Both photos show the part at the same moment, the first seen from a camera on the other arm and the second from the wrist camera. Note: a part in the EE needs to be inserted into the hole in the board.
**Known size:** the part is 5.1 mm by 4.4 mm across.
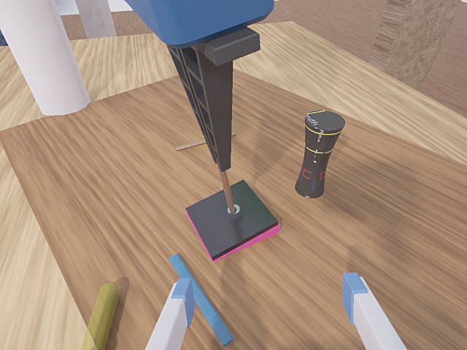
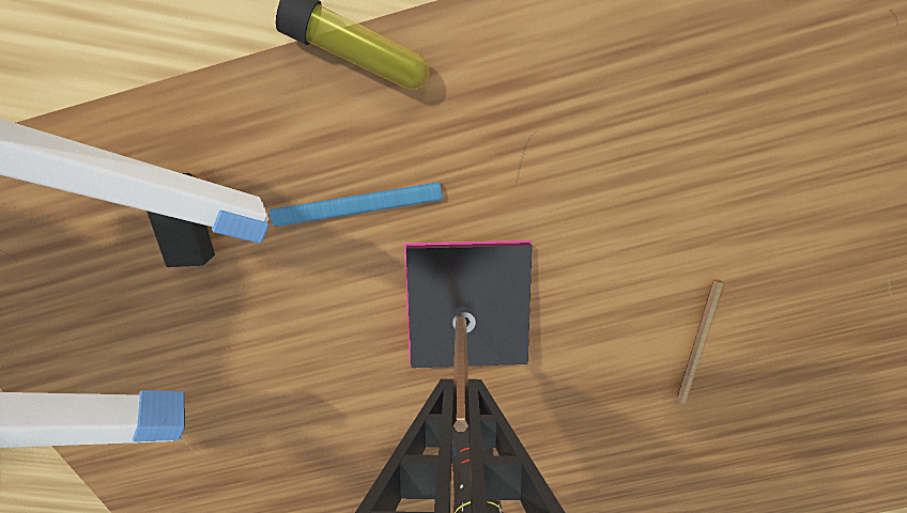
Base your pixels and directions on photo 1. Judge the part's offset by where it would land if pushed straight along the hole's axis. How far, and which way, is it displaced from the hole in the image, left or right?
1.3 mm left
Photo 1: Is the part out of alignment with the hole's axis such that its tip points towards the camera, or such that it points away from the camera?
Away
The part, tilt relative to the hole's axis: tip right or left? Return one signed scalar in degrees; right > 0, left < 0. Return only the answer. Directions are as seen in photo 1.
-0.1
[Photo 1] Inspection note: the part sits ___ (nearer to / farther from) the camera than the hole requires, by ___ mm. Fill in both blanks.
Nearer to, 2.0 mm
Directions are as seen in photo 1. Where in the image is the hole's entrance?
[233, 209]
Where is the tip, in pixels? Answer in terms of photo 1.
[232, 210]
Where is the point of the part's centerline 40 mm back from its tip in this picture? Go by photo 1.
[224, 179]
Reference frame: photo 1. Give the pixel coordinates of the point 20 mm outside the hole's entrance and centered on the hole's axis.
[229, 194]
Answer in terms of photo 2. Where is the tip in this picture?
[461, 320]
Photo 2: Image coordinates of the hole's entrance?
[464, 322]
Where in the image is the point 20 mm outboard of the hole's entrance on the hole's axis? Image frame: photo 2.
[467, 342]
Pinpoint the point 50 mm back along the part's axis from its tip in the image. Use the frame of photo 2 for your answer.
[460, 377]
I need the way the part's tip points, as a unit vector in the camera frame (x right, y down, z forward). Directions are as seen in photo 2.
[0.02, -0.25, 0.97]
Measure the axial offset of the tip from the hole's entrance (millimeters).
1.9 mm
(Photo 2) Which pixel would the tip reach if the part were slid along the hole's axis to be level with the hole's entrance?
[460, 319]
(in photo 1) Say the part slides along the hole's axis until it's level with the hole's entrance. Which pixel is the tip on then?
[232, 211]
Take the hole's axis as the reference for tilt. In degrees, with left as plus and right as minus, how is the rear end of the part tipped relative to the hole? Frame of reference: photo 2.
+3.1°
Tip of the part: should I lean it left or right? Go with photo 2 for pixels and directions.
Left.
